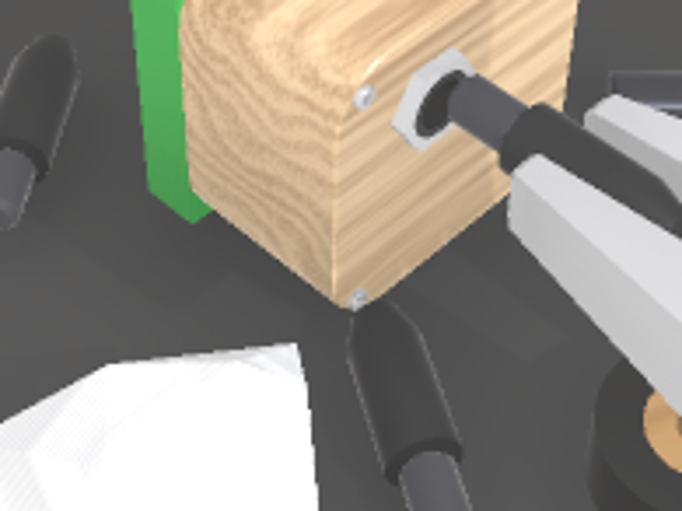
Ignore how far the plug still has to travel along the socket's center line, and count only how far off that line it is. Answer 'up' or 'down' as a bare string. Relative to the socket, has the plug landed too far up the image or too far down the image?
up
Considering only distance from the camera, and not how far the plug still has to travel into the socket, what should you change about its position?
Move it closer to the camera
